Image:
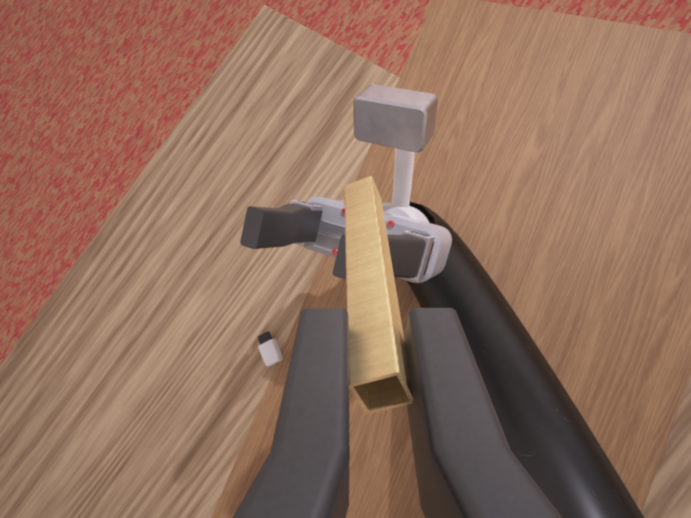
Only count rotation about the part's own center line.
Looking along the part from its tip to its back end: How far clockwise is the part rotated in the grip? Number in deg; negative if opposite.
21.7

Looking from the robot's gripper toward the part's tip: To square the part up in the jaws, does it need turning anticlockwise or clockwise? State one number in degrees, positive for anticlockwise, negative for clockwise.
-21.7

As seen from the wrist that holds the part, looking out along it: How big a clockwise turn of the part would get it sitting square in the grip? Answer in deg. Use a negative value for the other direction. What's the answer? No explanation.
21.7
